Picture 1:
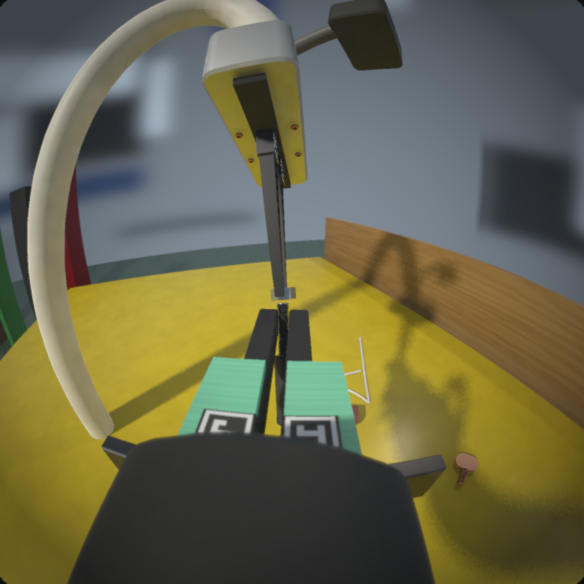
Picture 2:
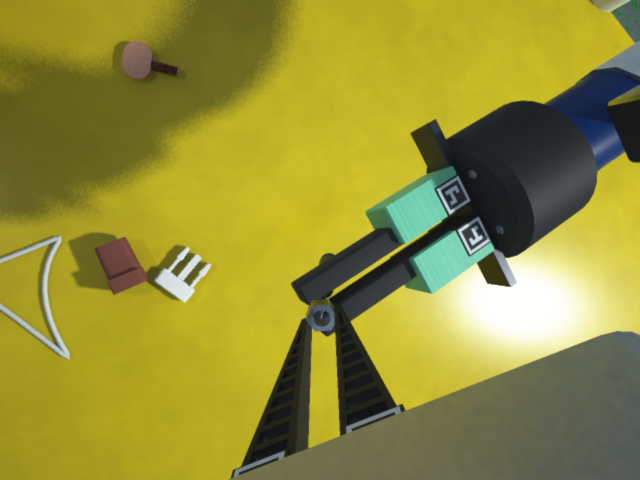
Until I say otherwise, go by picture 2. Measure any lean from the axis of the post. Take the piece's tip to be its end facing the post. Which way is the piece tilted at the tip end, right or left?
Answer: Left
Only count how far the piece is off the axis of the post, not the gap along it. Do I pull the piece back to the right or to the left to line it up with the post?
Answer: left
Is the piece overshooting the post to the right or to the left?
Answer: right
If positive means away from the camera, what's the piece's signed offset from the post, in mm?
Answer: -4 mm
